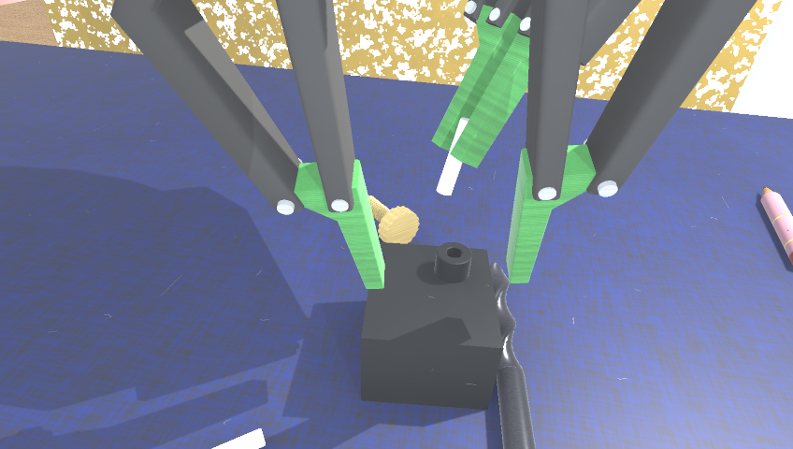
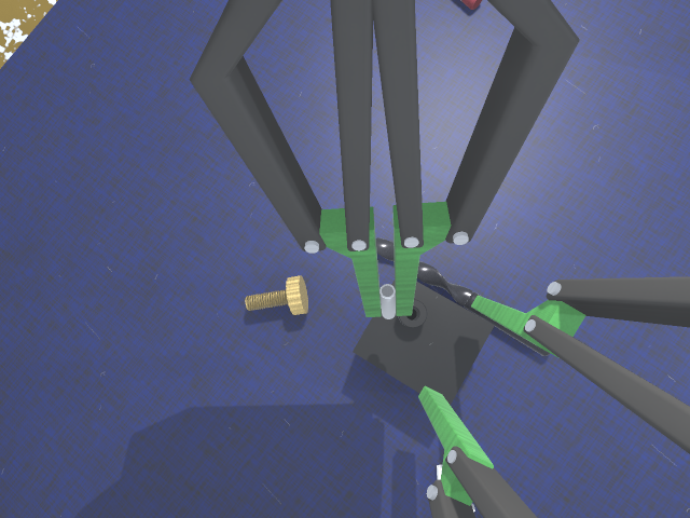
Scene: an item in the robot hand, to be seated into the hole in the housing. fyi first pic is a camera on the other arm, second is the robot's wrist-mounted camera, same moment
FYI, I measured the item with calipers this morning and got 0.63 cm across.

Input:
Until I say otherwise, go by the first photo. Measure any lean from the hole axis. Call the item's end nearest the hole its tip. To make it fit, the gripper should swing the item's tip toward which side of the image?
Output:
Right

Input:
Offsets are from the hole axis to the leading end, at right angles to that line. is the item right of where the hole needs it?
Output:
no

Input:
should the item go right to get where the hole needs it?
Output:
yes

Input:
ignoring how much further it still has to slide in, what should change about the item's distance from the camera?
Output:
make it closer

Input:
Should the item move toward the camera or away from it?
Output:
toward

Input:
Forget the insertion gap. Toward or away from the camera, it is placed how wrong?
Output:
Too far away from the camera

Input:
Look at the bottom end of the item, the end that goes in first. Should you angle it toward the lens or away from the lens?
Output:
away

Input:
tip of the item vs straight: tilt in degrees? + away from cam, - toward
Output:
-9°

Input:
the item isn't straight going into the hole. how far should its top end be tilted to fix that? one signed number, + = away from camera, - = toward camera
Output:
-9°
